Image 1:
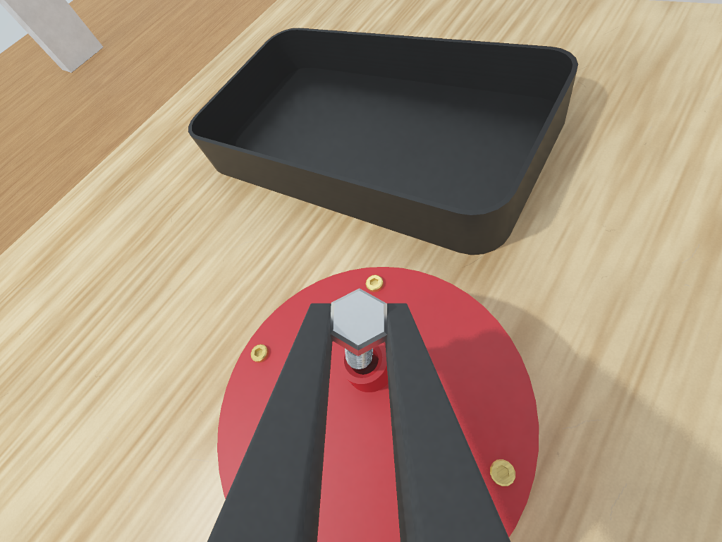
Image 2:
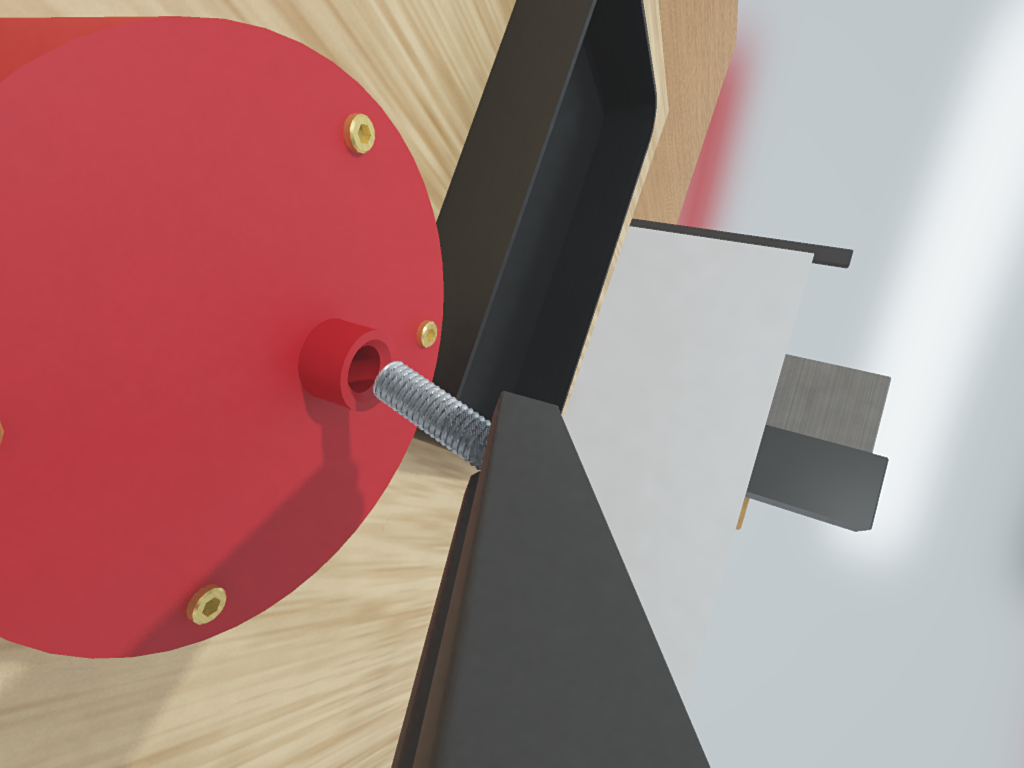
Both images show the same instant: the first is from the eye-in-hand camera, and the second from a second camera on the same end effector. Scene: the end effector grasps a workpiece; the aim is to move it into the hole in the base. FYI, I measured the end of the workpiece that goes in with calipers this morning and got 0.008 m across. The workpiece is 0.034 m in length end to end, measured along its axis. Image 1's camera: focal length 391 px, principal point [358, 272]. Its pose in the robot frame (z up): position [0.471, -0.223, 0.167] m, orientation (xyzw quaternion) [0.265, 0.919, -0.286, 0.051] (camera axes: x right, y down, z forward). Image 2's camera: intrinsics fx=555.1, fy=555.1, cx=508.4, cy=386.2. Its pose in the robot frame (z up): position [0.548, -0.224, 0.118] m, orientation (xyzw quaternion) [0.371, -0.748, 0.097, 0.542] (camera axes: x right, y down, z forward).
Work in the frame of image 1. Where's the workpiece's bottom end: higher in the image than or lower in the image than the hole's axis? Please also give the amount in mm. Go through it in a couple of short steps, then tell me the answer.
Leading end at [358, 356], hole at [362, 358]
Gap along the axis ≈ 4.9 mm
Pushed straight in, it lands at [362, 361]
Its miss has a component of 2.9 px down in the image
Scale that way ≈ 3.16 px/mm
Offset = 2.9 / 3.16 = 0.9 mm
Answer: 0.9 mm lower
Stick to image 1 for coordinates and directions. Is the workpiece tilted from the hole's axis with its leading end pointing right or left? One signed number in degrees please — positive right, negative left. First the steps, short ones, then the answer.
Leading end at [358, 356]
30 mm back along its center line: [358, 323]
If it were straight, that would be at [327, 314]
The difference has a component of 30.6 px right
At about 4.18 px/mm, that's 30.6 / 4.18 = 7.3 mm
Its rear end leans asin(7.3 / 30) = 14° that way, so its leading end points left
Answer: -14
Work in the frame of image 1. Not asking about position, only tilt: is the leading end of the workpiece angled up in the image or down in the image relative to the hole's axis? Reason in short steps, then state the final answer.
Leading end at [358, 356]
30 mm back along its center line: [358, 323]
If it were straight, that would be at [327, 314]
The difference has a component of 10.3 px down in the image
At about 3.98 px/mm, that's 10.3 / 3.98 = 2.6 mm
Its rear end leans asin(2.6 / 30) = 5° that way, so its leading end points up in the image
Answer: Up
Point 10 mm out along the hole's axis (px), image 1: [354, 347]
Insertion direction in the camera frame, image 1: [0.25, 0.50, 0.83]
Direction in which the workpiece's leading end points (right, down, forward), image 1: [0.00, 0.44, 0.90]
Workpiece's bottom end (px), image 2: [387, 378]
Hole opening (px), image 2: [370, 371]
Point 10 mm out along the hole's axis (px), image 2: [414, 384]
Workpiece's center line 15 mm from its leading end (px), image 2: [449, 421]
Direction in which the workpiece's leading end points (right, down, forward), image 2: [-0.79, -0.50, 0.36]
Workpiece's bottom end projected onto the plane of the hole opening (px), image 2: [367, 372]
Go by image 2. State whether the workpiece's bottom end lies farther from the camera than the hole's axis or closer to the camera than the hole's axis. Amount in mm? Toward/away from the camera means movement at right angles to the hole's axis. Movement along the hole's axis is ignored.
0.8 mm closer
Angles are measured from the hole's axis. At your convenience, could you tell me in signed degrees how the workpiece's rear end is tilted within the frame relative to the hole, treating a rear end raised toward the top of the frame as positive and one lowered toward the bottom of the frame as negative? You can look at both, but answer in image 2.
-15°
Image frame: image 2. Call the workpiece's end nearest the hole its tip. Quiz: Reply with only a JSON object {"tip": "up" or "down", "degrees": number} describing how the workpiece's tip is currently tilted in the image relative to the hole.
{"tip": "up", "degrees": 15}
